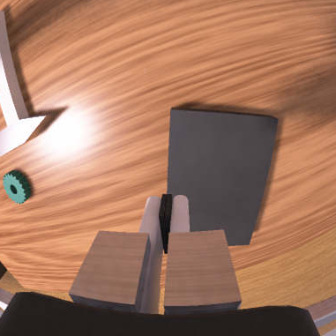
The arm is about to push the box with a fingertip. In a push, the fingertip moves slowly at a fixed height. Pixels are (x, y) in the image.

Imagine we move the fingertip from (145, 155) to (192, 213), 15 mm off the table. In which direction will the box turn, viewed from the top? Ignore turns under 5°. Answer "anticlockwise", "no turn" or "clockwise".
anticlockwise
